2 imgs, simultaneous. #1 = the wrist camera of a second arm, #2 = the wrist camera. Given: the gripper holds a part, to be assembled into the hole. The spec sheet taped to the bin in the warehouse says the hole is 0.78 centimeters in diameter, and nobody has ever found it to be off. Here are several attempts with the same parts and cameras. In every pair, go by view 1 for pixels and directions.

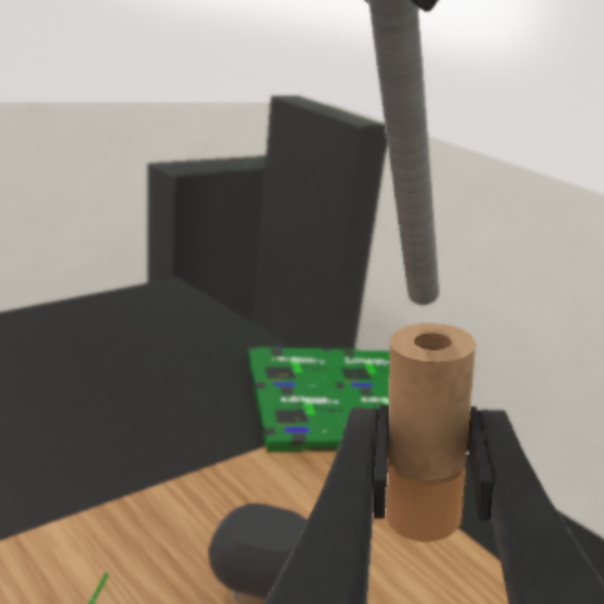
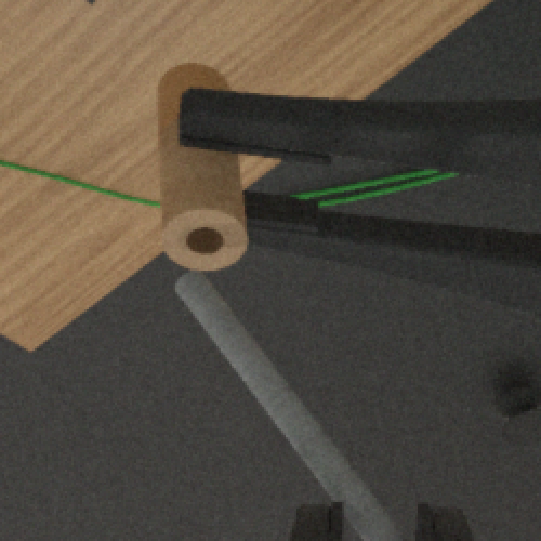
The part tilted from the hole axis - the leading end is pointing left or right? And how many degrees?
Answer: 5° right
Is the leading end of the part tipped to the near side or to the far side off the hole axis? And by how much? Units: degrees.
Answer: 31° to the far side
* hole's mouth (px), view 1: [432, 341]
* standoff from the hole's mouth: 9.3 mm

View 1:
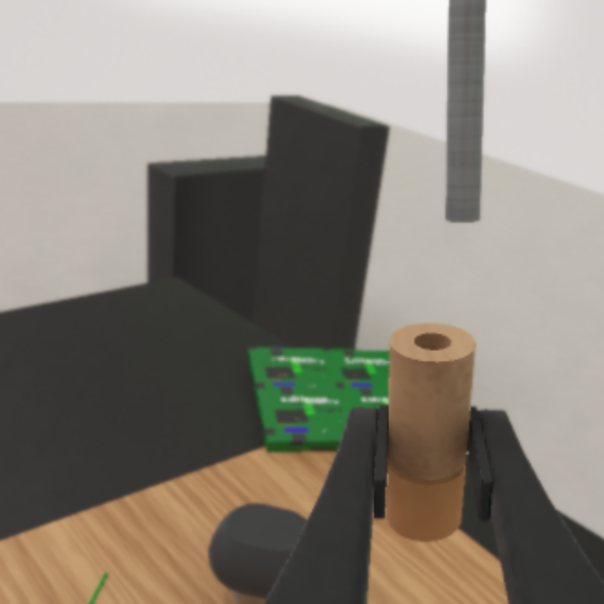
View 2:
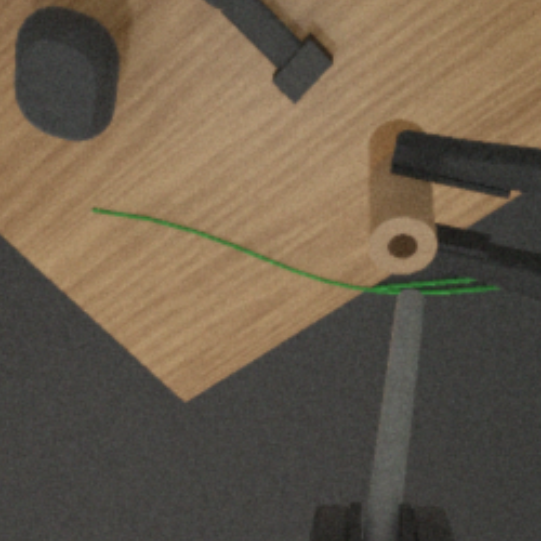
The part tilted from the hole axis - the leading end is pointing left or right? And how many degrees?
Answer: 3° right
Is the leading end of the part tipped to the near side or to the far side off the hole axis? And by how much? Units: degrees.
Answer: 6° to the near side
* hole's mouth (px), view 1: [432, 341]
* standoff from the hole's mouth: 25.8 mm

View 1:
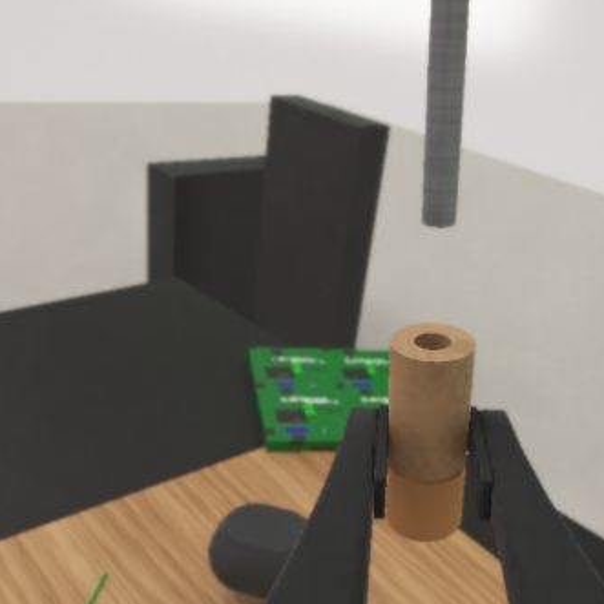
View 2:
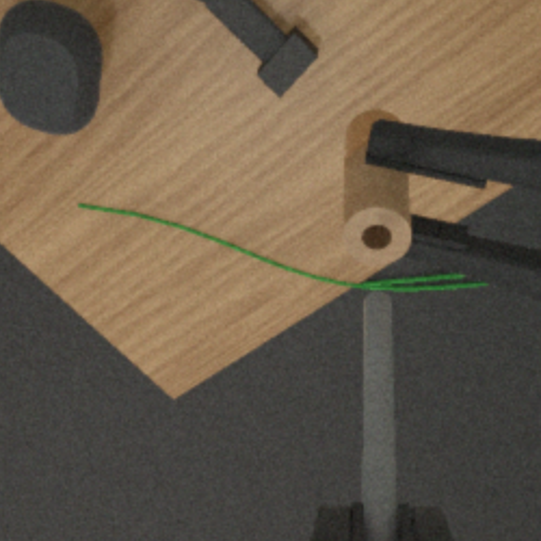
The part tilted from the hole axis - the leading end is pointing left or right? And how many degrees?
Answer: 0°
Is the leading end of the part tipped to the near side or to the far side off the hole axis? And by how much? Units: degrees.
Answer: 0°
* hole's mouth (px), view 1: [432, 341]
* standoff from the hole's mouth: 25.0 mm

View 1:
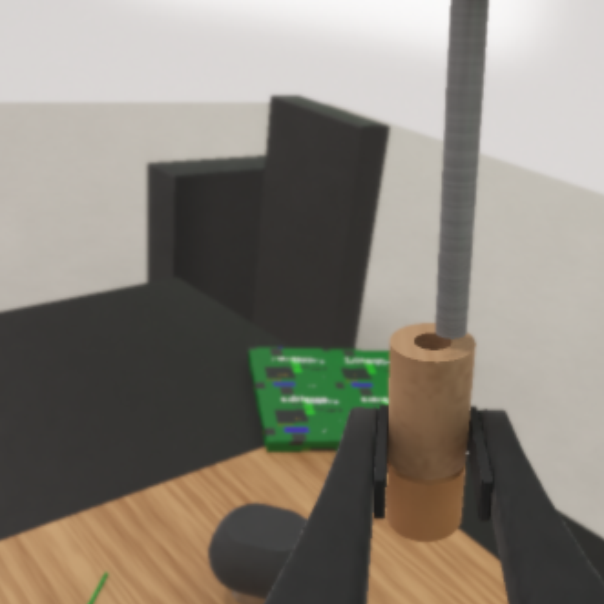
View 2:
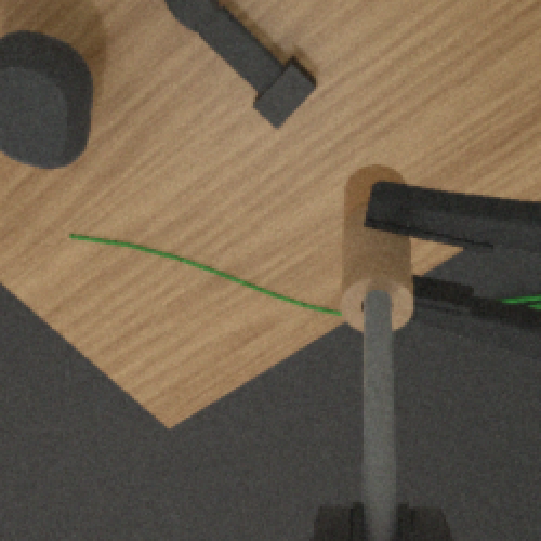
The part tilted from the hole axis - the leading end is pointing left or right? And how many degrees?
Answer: 0°
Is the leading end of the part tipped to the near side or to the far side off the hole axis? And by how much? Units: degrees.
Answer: 0°
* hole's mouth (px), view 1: [432, 341]
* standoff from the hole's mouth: 2.0 mm

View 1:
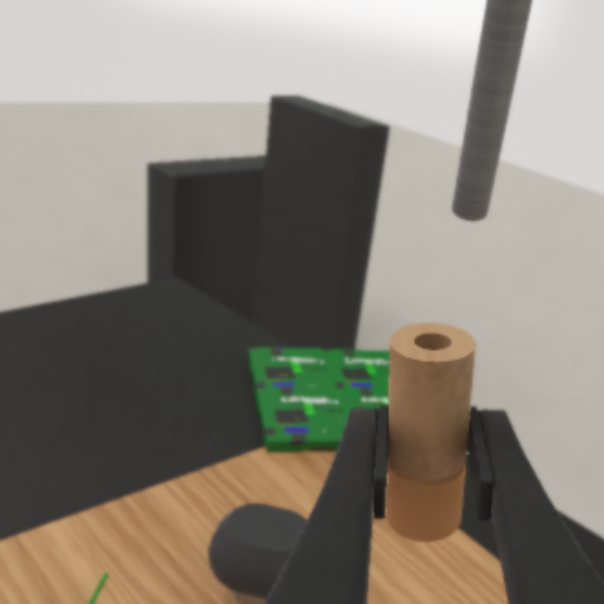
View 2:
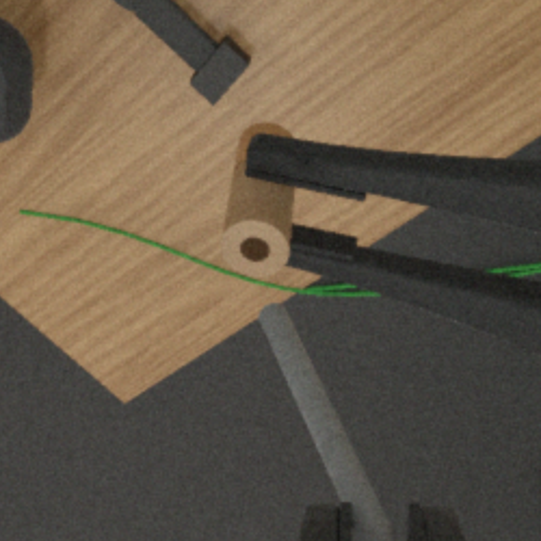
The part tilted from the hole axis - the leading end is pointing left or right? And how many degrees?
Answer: 5° left
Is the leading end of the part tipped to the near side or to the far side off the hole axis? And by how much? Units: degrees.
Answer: 21° to the far side
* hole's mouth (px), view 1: [432, 341]
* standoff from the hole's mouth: 29.4 mm

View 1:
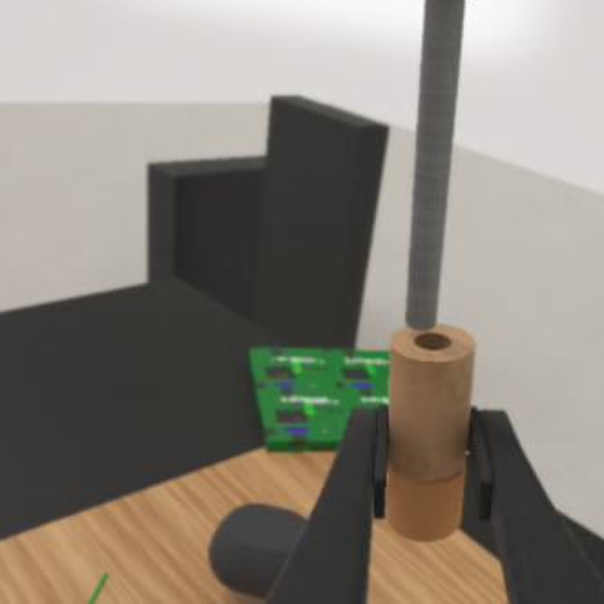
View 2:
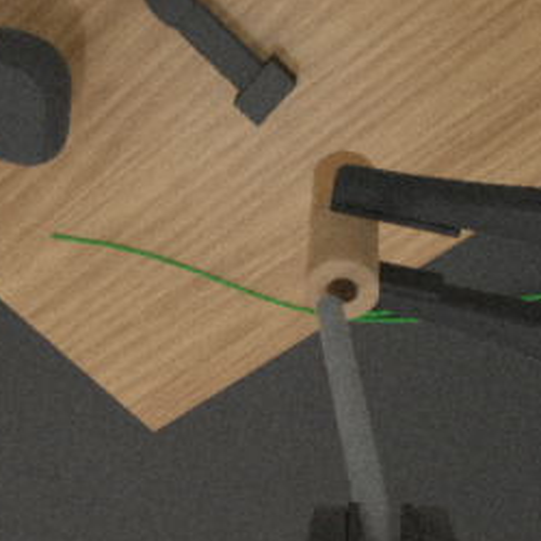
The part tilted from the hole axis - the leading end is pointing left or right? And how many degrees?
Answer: 2° left
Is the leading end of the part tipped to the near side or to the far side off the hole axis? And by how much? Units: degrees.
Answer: 9° to the far side
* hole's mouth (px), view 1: [432, 341]
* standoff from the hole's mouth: 3.2 mm
